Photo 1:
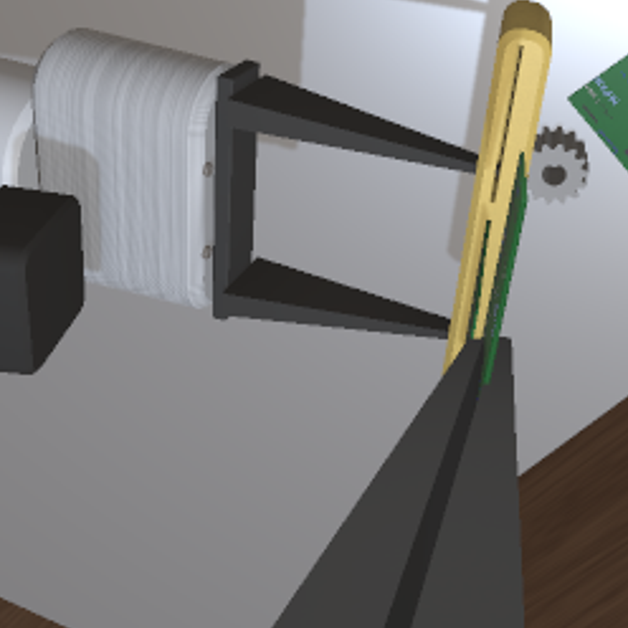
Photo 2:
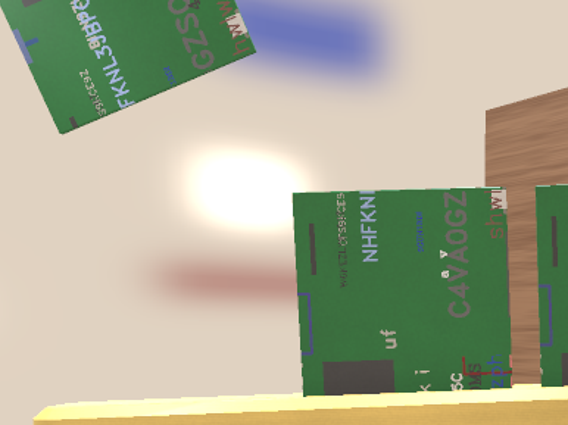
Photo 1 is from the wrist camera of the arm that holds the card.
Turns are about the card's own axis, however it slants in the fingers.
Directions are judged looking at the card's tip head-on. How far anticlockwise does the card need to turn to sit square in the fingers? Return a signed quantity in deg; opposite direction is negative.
-13
